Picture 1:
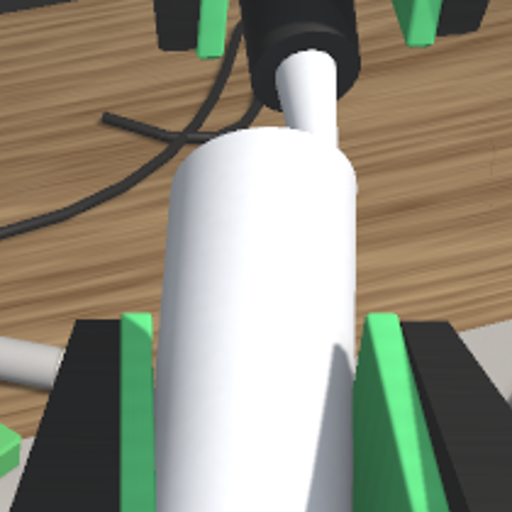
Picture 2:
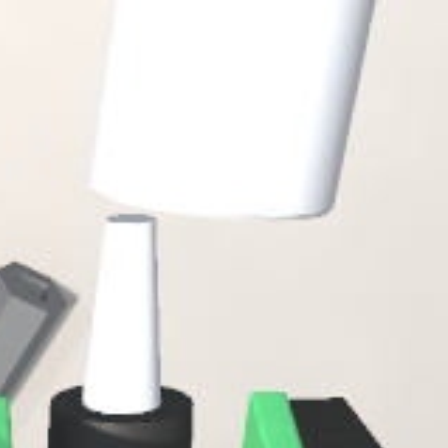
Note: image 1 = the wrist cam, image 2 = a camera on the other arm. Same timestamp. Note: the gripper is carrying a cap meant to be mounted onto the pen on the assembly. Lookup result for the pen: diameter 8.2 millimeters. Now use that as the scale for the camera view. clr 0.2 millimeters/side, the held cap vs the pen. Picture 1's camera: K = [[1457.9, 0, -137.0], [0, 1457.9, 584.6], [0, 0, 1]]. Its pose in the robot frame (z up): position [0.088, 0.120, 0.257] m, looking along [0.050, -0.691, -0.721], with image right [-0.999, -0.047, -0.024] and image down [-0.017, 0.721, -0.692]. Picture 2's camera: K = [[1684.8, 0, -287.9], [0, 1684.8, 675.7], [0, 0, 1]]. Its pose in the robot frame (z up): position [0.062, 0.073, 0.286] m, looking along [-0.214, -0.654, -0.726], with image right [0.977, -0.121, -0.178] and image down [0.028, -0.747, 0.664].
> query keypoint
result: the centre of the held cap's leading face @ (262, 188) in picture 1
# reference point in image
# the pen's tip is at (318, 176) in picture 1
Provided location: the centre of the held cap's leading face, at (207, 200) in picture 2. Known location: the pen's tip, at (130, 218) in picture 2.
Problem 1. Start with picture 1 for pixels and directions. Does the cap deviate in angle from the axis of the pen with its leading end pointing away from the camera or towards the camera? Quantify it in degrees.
Towards, 1°

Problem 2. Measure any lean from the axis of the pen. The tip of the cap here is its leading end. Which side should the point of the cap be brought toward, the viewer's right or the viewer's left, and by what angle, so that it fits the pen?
The viewer's left, 6°

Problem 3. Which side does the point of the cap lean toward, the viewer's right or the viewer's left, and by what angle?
The viewer's right, 6°

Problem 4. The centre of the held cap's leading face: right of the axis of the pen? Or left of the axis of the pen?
Left

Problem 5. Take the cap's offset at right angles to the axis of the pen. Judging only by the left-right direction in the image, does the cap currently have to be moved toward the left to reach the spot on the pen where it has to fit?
No
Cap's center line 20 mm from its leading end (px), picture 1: (249, 445)
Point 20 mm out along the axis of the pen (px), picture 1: (350, 426)
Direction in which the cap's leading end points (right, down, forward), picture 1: [0.15, -0.89, 0.42]
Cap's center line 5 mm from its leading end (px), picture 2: (225, 94)
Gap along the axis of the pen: 0.08 cm
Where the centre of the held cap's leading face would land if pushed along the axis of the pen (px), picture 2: (206, 216)
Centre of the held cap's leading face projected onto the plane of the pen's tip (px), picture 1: (261, 179)
